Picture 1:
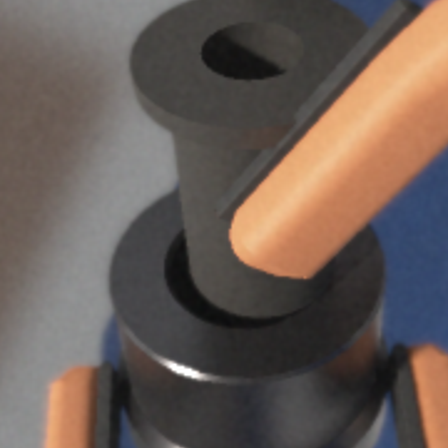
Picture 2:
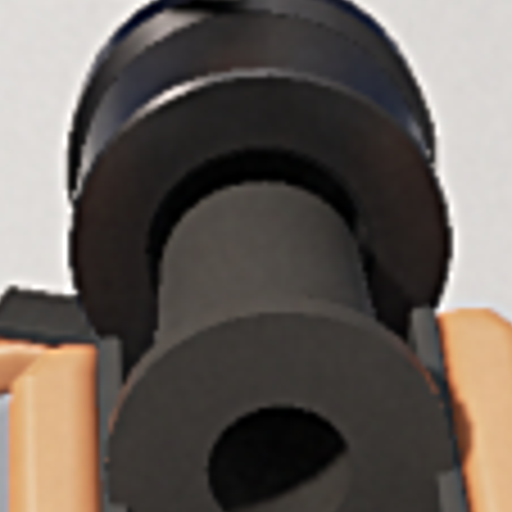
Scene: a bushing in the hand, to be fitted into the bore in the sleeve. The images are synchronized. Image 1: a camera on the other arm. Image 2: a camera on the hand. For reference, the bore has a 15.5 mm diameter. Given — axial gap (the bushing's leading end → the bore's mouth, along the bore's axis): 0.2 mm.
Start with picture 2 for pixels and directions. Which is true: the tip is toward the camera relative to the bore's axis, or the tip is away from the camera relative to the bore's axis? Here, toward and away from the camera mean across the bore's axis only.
Away
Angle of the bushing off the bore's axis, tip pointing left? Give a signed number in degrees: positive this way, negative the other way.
0.0
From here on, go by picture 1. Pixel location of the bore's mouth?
(246, 261)
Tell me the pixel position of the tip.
(262, 259)
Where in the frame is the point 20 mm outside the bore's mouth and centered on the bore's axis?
(235, 104)
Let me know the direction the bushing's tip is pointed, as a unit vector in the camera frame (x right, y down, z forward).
[0.05, 0.73, 0.68]
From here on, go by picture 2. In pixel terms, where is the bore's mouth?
(260, 254)
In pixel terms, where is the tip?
(261, 275)
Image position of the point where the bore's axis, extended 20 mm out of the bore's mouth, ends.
(275, 396)
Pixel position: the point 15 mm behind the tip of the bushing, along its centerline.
(271, 379)
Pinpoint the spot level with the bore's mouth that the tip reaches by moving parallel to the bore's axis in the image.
(260, 274)
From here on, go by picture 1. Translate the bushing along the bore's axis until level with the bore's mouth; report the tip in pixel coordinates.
(262, 260)
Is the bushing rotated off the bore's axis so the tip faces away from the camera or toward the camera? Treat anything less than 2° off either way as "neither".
neither
